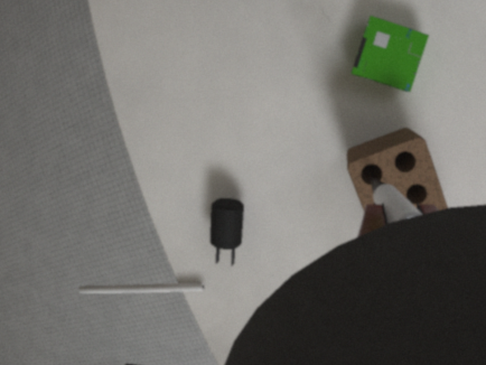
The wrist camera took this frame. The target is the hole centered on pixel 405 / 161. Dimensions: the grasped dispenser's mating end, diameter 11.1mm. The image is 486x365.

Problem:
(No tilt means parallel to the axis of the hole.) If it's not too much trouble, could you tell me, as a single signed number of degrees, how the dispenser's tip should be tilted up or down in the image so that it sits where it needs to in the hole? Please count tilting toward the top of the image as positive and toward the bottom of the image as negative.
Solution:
+4°

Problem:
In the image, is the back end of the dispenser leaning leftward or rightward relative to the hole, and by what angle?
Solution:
Rightward, 3°

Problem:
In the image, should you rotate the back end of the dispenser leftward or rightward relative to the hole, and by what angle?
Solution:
Leftward, 3°

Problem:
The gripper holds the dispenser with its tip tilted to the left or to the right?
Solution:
The tip is tilted to the left.

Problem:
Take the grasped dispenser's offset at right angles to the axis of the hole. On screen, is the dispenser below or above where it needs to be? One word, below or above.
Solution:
below

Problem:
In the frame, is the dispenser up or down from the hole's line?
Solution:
It's down from the line in the frame.

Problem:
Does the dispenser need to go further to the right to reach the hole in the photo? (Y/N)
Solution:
Y

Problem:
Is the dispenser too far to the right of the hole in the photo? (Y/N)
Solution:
N
